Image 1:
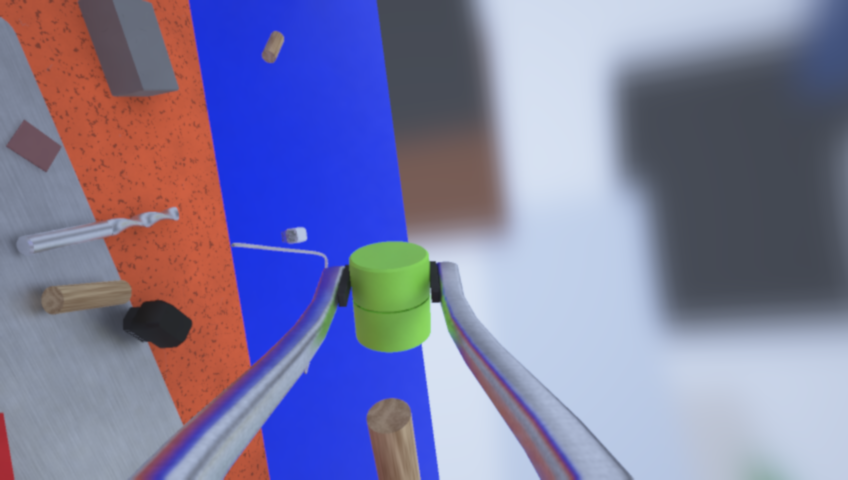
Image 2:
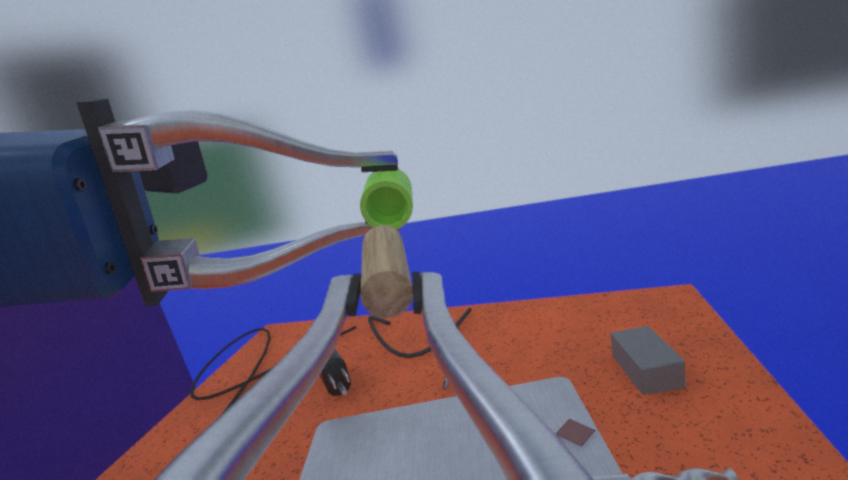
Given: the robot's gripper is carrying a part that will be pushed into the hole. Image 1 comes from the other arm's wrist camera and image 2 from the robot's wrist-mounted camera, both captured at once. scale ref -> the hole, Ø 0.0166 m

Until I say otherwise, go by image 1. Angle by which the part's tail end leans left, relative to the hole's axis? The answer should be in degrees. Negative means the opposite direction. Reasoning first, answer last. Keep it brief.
Leading end at (388, 415)
20 mm back along its center line: (396, 458)
If it were straight, that would be at (392, 463)
The difference has a component of 4.3 px right
At about 3.02 px/mm, that's 4.3 / 3.02 = 1.4 mm
Its tail end leans asin(1.4 / 20) = 4° that way, so its leading end points left
So: -4
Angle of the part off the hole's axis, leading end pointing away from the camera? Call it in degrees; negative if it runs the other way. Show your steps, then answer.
Leading end at (388, 415)
20 mm back along its center line: (396, 458)
If it were straight, that would be at (392, 463)
The difference has a component of 3.8 px away from the camera
At about 2.45 px/mm, that's 3.8 / 2.45 = 1.6 mm
Its tail end leans asin(1.6 / 20) = 5° that way, so its leading end points toward the camera
So: -5
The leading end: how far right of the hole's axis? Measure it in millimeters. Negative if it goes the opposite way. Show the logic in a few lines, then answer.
Leading end at (388, 415), hole at (393, 330)
Gap along the axis ≈ 30.5 mm
Pushed straight in, it lands at (382, 331)
Its miss has a component of 11.0 px left
Scale that way ≈ 3.44 px/mm
Offset = 11.0 / 3.44 = 3.2 mm
So: -3.2
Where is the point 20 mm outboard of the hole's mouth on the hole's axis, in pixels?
(397, 386)
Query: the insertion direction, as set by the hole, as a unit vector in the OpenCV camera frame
[-0.03, -0.94, -0.34]
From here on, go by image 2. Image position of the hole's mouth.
(386, 206)
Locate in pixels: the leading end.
(382, 244)
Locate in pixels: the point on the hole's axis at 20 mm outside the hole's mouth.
(384, 224)
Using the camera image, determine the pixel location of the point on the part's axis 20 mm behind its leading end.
(384, 267)
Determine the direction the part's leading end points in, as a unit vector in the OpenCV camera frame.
[-0.12, -0.35, 0.93]
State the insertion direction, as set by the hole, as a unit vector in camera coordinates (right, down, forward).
[-0.04, -0.41, 0.91]
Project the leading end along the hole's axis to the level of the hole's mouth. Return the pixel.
(386, 213)
